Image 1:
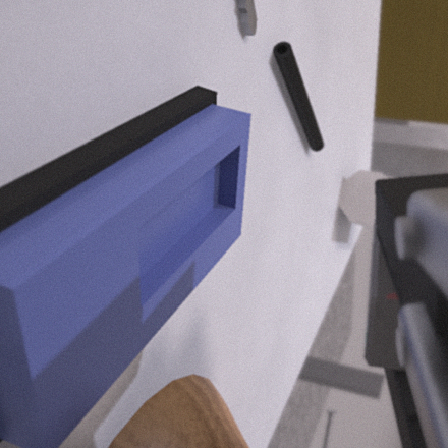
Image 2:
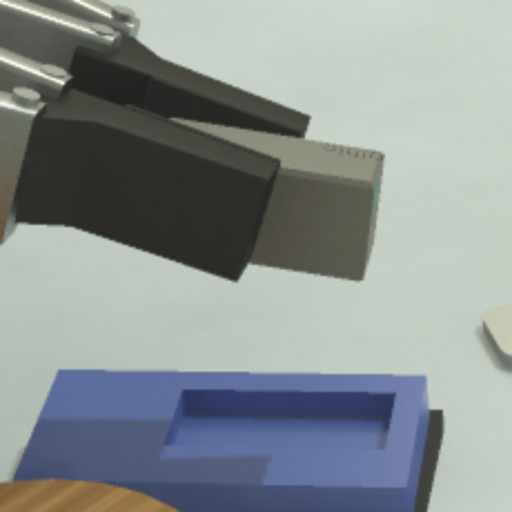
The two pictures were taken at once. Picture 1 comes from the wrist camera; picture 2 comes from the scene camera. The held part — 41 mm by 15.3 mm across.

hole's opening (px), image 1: (196, 216)
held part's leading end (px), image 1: (371, 265)
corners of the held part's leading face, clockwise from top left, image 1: (377, 192), (370, 297), (364, 357), (371, 242)
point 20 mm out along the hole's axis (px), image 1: (281, 242)
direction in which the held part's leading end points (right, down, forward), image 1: [-0.99, -0.09, 0.13]
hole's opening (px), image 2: (281, 418)
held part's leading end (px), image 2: (260, 248)
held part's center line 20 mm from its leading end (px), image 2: (269, 150)
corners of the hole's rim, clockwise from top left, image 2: (182, 389), (396, 392), (385, 449), (163, 445)
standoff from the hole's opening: 39.5 mm
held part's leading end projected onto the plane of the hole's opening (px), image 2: (282, 415)
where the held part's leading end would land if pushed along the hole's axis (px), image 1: (196, 212)

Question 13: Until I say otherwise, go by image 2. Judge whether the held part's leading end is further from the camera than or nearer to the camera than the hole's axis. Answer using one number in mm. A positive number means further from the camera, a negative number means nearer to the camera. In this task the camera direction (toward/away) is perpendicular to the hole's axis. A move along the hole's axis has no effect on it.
+1.0

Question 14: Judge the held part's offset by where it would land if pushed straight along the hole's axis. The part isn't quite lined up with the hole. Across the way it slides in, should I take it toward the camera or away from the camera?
toward

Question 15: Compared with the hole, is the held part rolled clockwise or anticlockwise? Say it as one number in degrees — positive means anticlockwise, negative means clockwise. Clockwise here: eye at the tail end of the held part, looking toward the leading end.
0

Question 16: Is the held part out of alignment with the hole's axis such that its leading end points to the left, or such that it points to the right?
left

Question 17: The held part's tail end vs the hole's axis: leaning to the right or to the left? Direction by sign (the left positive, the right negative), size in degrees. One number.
-11

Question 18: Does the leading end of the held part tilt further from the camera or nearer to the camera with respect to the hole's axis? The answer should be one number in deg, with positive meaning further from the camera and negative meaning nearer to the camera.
-4

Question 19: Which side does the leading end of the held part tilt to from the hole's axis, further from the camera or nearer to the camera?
nearer
